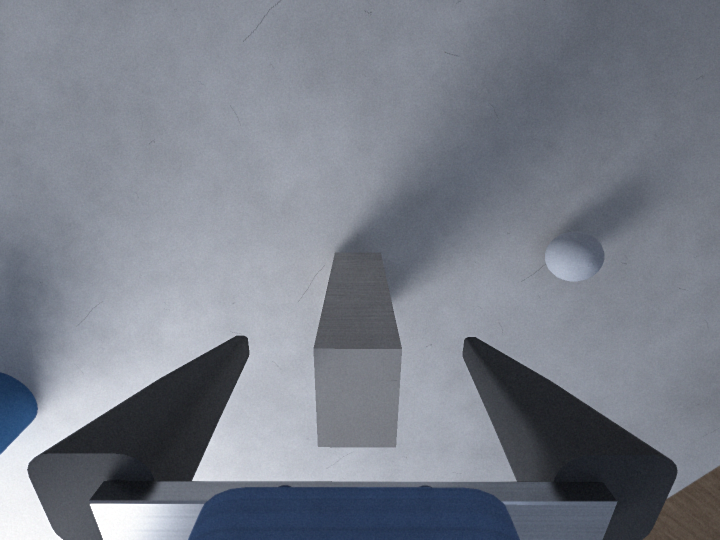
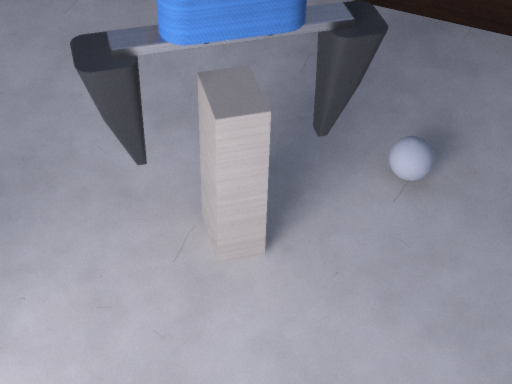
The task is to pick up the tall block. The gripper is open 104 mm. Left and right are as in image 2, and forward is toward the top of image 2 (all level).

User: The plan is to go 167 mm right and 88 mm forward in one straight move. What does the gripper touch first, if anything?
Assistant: The tall block
